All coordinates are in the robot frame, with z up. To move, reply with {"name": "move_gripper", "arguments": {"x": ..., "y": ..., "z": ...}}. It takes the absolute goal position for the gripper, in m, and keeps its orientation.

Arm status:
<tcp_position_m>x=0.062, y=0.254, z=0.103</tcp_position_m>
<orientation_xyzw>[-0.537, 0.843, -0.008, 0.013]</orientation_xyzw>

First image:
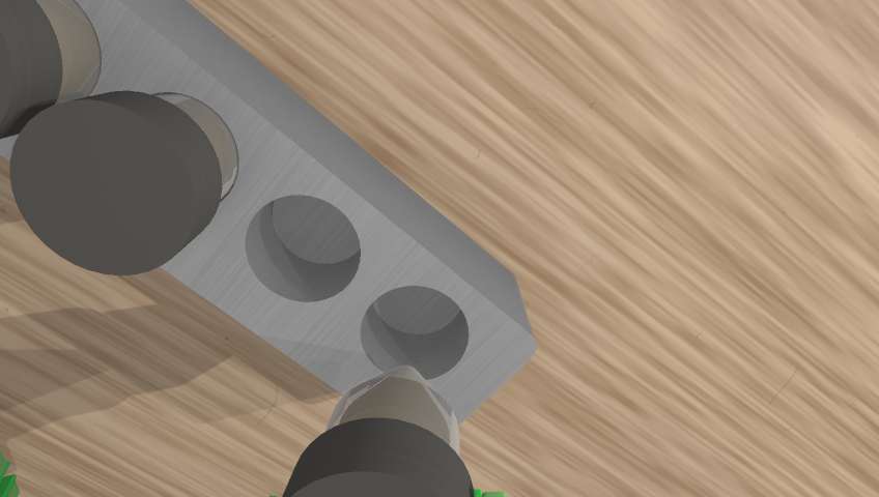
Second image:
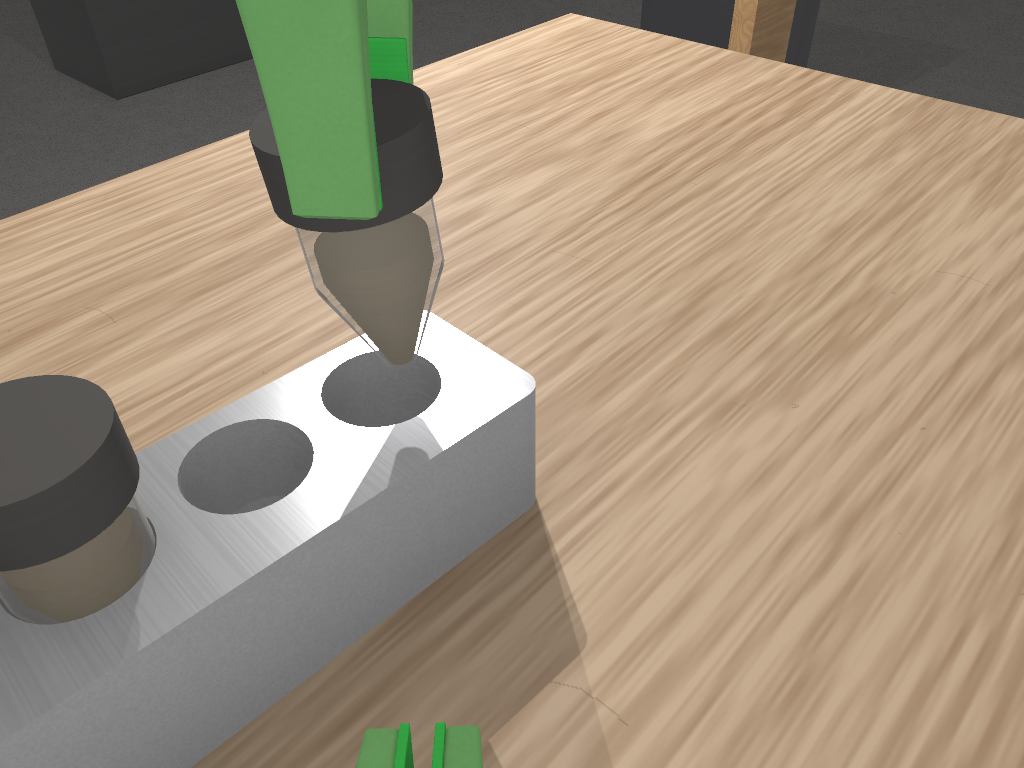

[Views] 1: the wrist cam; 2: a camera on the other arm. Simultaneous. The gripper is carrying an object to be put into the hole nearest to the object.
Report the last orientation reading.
[-0.537, 0.843, -0.008, 0.013]
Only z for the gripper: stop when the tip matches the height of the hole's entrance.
{"name": "move_gripper", "arguments": {"x": 0.062, "y": 0.254, "z": 0.092}}
